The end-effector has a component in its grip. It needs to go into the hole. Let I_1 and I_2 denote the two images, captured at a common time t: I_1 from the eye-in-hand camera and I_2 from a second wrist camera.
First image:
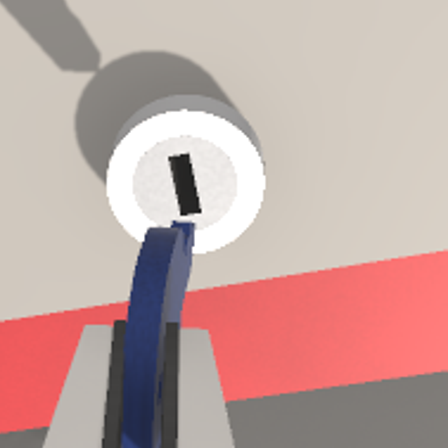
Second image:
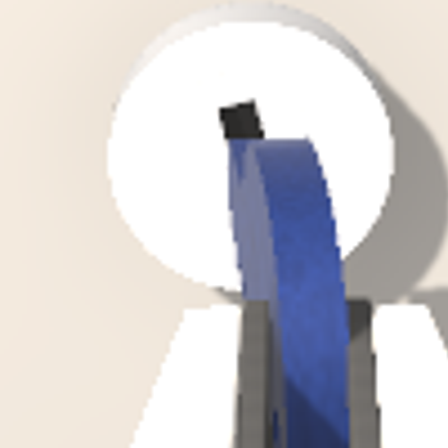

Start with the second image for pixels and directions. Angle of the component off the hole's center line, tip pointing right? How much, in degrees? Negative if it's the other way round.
-5

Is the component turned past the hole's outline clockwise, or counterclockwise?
clockwise

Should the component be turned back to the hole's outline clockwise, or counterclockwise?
counterclockwise

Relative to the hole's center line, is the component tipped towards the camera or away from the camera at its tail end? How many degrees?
1° away

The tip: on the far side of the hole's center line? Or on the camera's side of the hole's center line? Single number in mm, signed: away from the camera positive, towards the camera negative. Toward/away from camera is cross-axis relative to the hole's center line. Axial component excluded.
-1.9

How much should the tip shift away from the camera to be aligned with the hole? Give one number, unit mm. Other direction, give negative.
1.9
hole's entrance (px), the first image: (185, 184)
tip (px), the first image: (185, 231)
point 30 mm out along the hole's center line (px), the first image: (176, 289)
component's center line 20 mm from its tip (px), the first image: (166, 301)
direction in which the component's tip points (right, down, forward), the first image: [0.20, -0.51, 0.83]
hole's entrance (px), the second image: (251, 159)
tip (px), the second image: (245, 181)
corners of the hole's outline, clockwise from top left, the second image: (216, 108), (254, 99), (285, 208), (247, 217)
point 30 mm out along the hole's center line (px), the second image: (255, 314)
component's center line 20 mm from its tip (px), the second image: (272, 294)
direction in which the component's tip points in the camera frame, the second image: [-0.12, -0.30, 0.95]
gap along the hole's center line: 10.5 mm
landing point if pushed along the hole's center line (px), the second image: (244, 135)
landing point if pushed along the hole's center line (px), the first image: (187, 197)

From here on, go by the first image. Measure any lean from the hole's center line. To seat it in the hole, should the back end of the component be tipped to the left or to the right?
right

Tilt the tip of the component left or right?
Left
